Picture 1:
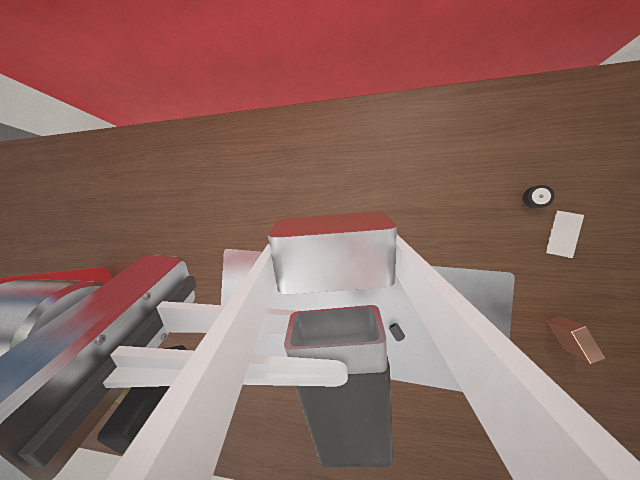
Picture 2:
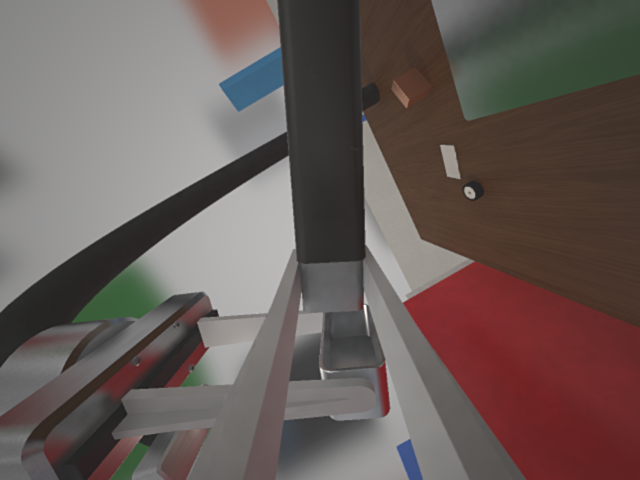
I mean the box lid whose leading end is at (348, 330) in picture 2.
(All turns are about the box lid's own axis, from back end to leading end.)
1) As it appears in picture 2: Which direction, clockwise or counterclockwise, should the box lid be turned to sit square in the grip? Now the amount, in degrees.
0.0 degrees

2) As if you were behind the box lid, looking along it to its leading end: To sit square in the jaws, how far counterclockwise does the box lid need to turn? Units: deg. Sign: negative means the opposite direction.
0.0
